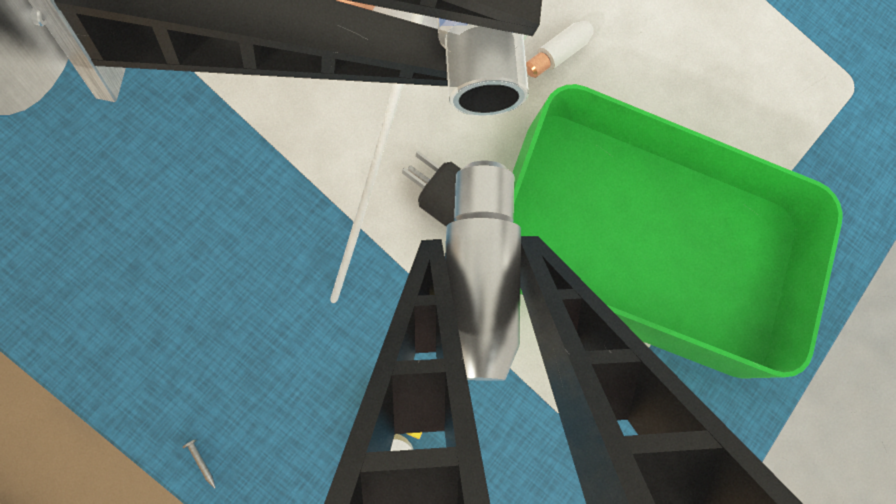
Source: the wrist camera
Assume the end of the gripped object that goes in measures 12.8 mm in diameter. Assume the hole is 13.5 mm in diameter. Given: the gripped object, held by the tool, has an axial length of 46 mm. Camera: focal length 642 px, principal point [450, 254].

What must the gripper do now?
Swing the gripped object's back end 5 degrees right, pivoting on its leading end. Shift the gripped object 2.0 mm right and 3.3 mm towards the camera. Then slide it straight in.
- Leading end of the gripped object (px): [485, 168]
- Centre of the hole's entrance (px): [488, 99]
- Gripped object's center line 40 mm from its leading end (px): [480, 350]
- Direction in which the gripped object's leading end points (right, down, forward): [0.04, -0.97, 0.24]
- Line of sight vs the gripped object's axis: 68 degrees
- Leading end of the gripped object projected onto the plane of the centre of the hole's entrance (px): [480, 106]
